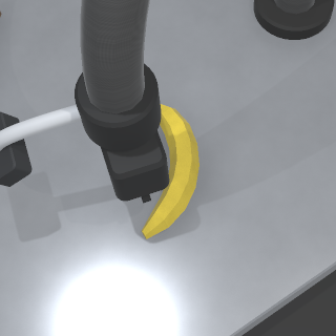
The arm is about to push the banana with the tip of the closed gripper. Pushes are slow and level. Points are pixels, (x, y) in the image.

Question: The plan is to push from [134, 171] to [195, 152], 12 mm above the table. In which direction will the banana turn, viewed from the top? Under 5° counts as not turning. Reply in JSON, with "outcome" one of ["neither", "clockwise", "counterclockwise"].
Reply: {"outcome": "clockwise"}
